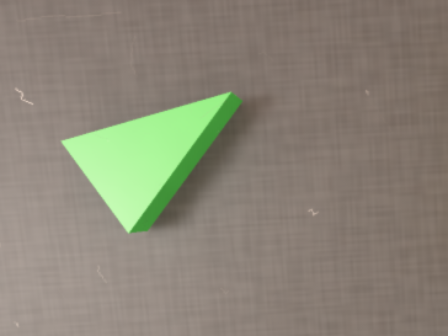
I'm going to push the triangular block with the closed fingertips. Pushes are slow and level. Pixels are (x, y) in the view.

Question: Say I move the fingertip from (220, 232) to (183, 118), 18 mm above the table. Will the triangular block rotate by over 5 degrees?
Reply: Yes.
